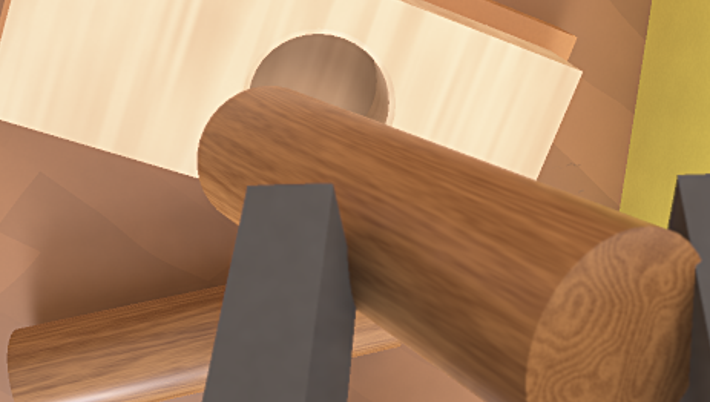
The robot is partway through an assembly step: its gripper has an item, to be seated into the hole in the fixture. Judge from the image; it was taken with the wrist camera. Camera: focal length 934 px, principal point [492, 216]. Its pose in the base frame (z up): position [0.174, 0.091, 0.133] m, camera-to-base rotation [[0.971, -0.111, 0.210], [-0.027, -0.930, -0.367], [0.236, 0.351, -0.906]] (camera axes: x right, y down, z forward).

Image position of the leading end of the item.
[267, 157]
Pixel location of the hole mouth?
[320, 104]
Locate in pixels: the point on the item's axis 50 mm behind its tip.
[414, 235]
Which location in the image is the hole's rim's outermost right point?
[389, 100]
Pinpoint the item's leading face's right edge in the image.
[332, 146]
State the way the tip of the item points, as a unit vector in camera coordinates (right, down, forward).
[-0.58, -0.26, 0.77]
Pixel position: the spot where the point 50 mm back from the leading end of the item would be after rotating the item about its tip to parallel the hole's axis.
[274, 272]
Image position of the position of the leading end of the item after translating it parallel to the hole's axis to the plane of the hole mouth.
[265, 112]
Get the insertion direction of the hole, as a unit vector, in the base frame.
[0.00, 0.00, -1.00]
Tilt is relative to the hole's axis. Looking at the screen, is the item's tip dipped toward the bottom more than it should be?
Yes
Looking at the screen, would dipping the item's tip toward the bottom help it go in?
No
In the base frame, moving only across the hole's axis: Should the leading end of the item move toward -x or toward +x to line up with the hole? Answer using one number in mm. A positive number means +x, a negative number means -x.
11.4
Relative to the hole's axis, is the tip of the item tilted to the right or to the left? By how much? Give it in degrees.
Left, 22°
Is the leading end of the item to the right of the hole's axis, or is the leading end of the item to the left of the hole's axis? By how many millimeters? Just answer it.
Left, 11.4 mm
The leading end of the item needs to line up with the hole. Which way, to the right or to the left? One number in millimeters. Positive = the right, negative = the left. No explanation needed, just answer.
11.4
